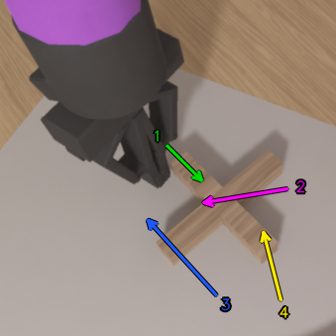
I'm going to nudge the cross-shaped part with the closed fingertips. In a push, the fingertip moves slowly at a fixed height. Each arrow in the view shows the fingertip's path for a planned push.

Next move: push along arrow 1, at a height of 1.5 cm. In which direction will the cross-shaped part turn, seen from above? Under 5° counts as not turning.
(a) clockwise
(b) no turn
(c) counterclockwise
b
